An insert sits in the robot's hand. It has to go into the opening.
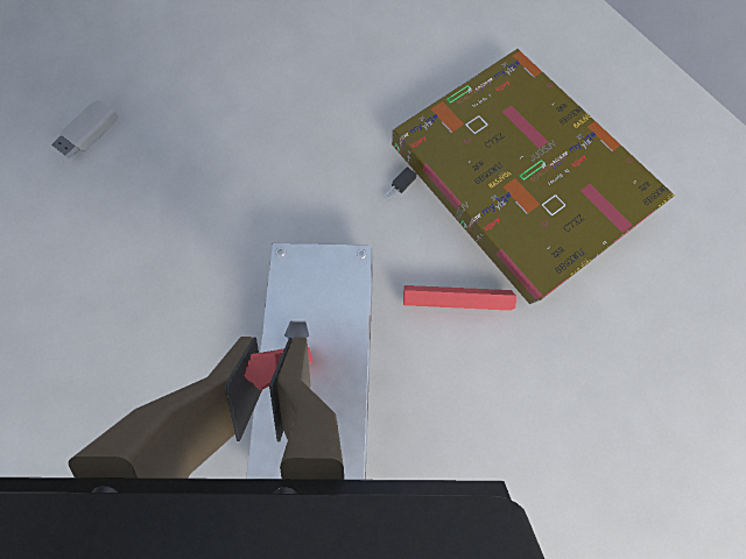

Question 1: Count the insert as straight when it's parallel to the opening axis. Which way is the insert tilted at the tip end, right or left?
Left
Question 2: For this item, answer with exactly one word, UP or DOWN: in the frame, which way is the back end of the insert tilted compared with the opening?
DOWN
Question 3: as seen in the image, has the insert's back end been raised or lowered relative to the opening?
it's been lowered.
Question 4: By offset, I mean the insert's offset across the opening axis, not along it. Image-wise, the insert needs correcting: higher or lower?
Higher
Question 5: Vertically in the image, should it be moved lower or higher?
Higher
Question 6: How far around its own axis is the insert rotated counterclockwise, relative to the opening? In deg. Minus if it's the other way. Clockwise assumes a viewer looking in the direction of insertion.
1.2
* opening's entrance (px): (297, 331)
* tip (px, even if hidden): (301, 356)
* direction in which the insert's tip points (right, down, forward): [-0.01, 0.16, 0.99]
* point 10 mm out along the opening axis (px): (291, 329)
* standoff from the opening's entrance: 1.7 mm
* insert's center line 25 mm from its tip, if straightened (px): (287, 356)
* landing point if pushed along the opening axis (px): (302, 356)
